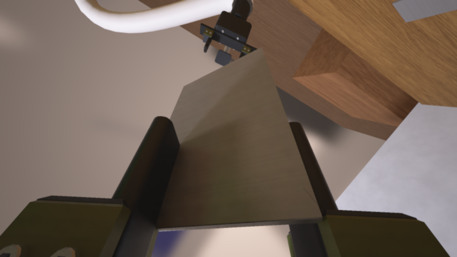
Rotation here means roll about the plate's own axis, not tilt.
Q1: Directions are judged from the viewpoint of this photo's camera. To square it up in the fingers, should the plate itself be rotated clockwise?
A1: Yes

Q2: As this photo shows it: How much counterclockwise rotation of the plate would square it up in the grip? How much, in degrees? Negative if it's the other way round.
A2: -29

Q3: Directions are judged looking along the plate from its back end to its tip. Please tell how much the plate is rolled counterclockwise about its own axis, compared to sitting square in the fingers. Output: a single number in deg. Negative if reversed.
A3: 29
